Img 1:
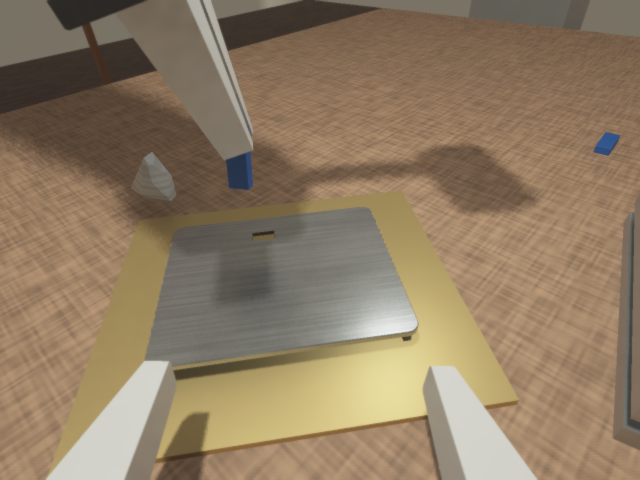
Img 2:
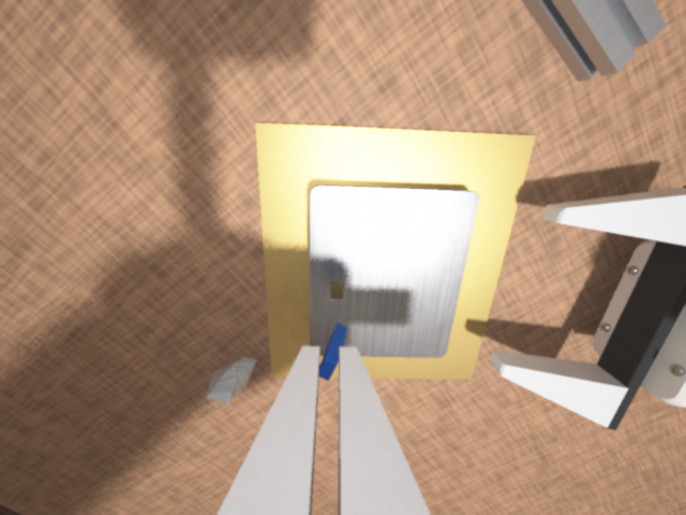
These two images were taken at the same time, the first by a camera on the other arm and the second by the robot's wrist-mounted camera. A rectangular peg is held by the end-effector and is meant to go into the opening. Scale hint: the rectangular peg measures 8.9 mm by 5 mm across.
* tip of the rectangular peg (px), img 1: [241, 187]
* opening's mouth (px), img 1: [263, 235]
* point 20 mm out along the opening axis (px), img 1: [257, 199]
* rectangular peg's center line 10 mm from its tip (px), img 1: [239, 164]
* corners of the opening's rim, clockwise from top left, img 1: [252, 232], [273, 230], [274, 238], [252, 240]
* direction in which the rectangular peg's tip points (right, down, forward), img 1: [0.00, 0.88, 0.47]
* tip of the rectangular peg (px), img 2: [338, 332]
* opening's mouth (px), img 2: [337, 291]
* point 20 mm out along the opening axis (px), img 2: [337, 312]
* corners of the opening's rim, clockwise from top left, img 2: [331, 282], [343, 283], [342, 300], [330, 299]
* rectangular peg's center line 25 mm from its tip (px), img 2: [327, 369]
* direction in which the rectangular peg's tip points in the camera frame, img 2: [0.16, -0.29, 0.94]
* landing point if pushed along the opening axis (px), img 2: [338, 301]
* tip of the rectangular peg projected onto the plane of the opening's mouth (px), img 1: [250, 237]

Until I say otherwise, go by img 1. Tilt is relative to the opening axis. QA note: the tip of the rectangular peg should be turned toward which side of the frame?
Right

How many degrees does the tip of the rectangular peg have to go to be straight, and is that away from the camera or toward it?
10°, away from the camera

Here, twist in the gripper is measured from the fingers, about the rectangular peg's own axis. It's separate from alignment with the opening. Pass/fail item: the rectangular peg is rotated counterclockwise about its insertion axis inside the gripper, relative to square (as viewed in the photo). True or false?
False

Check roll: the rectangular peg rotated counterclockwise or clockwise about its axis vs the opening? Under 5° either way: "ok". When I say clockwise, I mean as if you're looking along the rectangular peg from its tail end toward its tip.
clockwise

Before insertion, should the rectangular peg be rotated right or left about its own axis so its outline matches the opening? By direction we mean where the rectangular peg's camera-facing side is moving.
right

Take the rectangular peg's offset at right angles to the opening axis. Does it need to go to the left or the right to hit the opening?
right
